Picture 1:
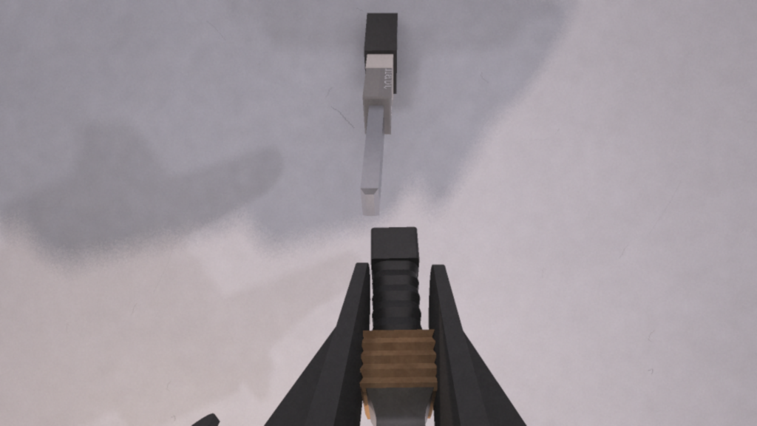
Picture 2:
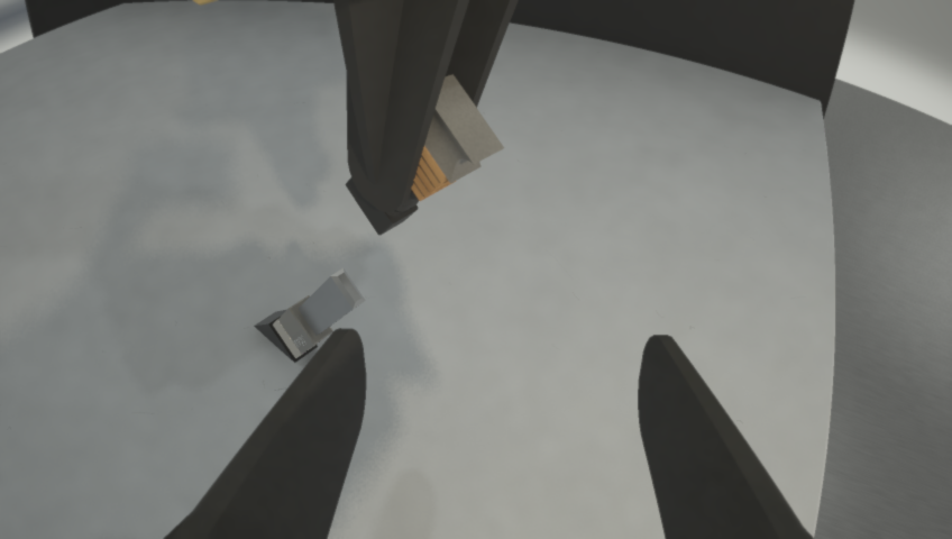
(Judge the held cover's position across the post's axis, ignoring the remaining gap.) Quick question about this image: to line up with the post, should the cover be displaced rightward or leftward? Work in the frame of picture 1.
It should be displaced leftward.
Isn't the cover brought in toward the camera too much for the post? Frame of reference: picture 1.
Yes
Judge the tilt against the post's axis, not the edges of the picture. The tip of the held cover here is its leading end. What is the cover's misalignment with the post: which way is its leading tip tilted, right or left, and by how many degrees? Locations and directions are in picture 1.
Left, 3 degrees
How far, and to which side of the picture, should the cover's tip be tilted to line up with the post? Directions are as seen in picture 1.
3° to the right
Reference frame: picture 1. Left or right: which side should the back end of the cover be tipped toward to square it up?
Left
